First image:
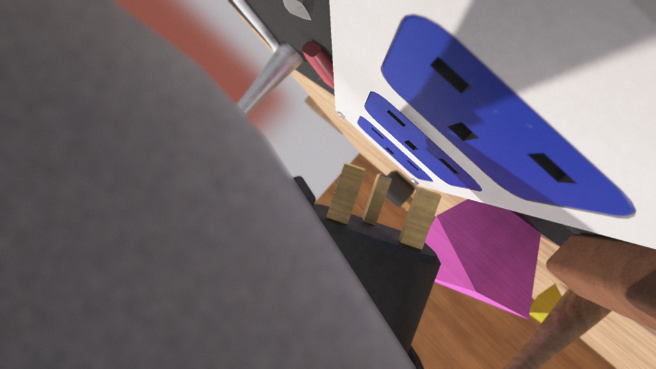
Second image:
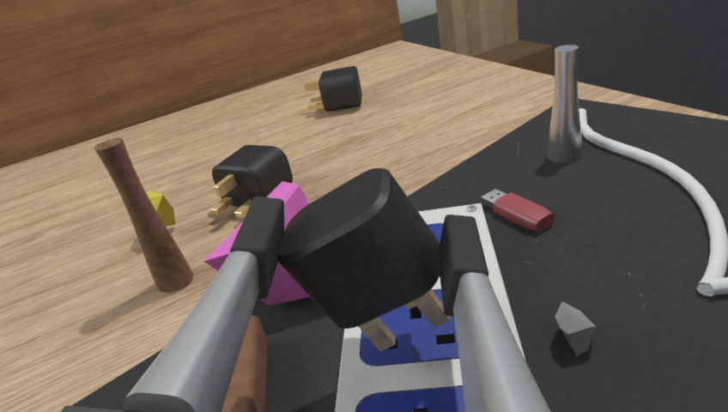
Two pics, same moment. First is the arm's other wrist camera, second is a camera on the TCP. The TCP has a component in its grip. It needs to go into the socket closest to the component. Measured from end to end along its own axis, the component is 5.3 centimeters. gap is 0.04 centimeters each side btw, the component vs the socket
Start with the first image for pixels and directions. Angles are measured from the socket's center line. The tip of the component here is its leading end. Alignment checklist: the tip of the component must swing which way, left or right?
right
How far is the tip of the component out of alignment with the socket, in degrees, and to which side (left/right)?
23 degrees, left
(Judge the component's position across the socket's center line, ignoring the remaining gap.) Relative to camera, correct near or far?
Far
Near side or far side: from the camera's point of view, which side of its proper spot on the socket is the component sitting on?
Near side
